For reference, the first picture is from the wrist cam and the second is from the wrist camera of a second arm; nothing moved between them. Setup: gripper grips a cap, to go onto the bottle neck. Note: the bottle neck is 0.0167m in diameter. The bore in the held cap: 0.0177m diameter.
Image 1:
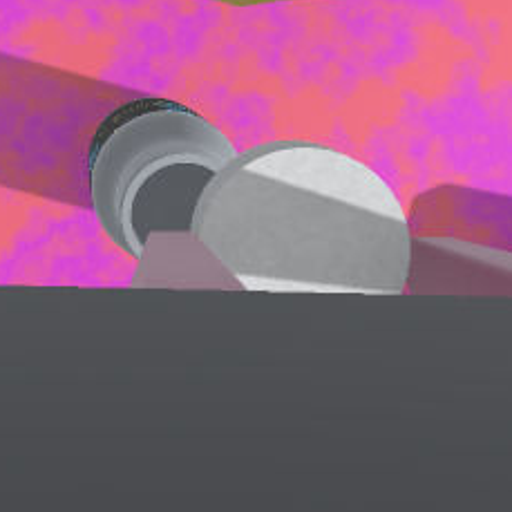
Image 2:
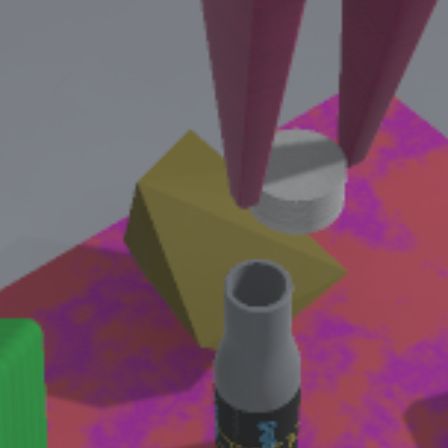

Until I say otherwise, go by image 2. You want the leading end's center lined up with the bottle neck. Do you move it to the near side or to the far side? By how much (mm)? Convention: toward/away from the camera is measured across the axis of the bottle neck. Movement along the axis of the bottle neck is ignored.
near side, 5.5 mm
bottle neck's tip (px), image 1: [184, 215]
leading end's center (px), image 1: [289, 238]
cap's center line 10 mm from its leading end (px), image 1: [301, 250]
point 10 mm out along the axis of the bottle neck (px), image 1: [189, 225]
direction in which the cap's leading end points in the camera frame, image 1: [0.07, -0.10, 0.99]
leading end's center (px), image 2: [295, 198]
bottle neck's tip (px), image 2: [258, 284]
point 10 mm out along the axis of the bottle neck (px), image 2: [258, 258]
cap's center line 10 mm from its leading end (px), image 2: [296, 168]
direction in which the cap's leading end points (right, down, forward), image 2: [-0.04, 0.62, 0.78]
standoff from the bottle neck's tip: 25.0 mm
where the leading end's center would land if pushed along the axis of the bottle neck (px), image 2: [292, 267]
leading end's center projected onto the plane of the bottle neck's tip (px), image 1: [262, 212]
